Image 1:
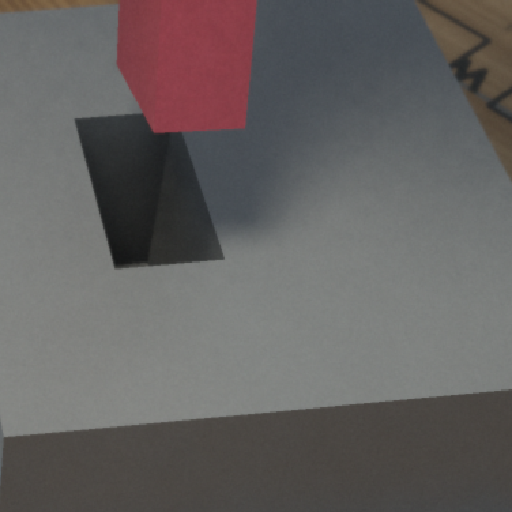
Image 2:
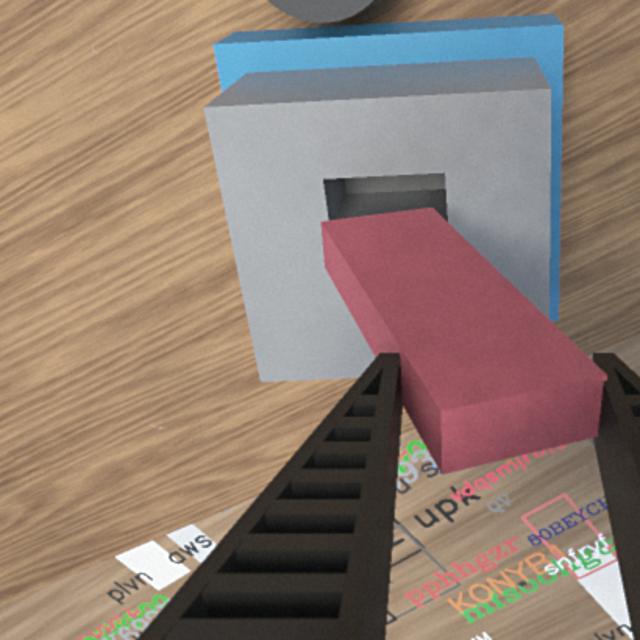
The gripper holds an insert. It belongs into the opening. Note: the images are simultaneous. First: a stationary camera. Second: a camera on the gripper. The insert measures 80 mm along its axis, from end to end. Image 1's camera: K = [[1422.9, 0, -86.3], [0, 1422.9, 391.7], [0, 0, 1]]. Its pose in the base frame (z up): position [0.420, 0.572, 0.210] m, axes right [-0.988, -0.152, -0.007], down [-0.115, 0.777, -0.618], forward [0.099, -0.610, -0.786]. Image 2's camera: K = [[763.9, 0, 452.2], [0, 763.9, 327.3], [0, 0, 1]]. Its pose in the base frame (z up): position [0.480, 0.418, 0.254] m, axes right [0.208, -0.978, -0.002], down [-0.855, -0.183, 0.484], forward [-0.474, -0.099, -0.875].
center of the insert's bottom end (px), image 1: (176, 94)
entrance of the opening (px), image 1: (146, 186)
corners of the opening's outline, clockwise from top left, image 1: (74, 118), (174, 110), (225, 259), (114, 269)
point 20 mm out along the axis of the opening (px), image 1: (164, 74)
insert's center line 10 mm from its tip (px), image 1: (181, 19)
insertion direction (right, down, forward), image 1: [0.01, 0.62, 0.79]
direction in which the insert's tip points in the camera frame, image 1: [0.03, 0.86, 0.51]
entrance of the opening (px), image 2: (386, 204)
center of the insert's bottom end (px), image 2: (378, 237)
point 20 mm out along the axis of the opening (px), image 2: (380, 234)
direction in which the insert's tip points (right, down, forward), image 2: [-0.35, -0.45, 0.82]
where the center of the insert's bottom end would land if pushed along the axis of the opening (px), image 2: (384, 211)
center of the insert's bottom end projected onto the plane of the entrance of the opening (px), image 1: (160, 188)
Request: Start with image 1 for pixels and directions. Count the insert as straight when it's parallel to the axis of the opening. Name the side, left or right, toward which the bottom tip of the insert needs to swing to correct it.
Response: left
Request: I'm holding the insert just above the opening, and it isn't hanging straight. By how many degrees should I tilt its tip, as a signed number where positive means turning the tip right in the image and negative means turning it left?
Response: -6°
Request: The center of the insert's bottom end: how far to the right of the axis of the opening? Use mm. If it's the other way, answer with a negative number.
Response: 2.0
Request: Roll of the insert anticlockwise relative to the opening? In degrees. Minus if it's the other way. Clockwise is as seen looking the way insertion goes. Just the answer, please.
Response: -3
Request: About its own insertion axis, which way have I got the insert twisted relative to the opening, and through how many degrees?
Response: Clockwise, through 3 degrees.
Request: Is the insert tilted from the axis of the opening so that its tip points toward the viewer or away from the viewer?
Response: toward
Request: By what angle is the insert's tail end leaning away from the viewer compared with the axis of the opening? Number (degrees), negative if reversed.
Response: 20
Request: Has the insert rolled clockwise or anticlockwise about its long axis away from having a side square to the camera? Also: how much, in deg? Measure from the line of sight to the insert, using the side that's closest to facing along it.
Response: 13 degrees anticlockwise
